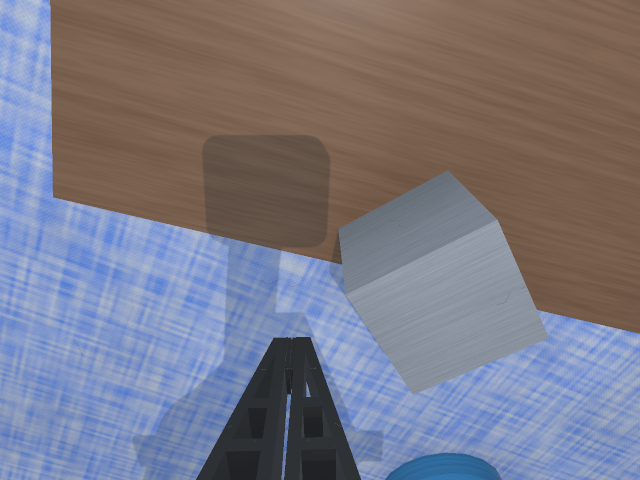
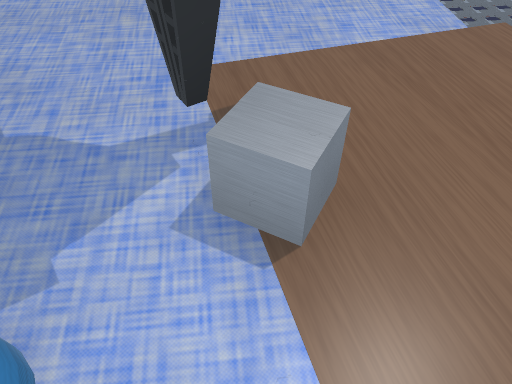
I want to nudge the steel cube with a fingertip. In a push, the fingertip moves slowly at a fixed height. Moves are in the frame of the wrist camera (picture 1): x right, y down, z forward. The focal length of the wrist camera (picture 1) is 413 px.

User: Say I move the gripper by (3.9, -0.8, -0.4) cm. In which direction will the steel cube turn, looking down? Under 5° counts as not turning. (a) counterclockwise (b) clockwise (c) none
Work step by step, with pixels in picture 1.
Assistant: The push goes from (292, 349) to (415, 327).
In picture 1, it goes mostly right.
The center of mass is at (431, 277). Projected to the push's height, it's at (442, 300).
The push's line passes below the center of mass.
Pushing right, below the center of mass, turns it counterclockwise.
Answer: a

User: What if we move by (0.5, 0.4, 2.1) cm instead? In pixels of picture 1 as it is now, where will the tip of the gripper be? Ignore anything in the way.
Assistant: (310, 345)

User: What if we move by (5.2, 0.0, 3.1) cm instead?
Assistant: (427, 329)
